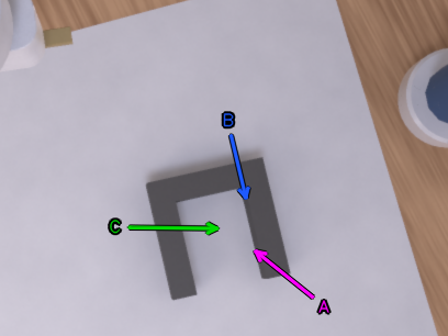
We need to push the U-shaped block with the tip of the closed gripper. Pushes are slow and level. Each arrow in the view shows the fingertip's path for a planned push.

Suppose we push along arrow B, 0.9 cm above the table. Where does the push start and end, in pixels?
From (231, 135) to (245, 197)

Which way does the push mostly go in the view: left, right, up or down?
down

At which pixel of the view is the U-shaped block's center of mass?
(214, 218)

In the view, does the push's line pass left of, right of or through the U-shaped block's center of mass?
Right of it

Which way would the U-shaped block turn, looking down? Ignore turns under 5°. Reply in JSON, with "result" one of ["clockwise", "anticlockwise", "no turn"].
{"result": "clockwise"}
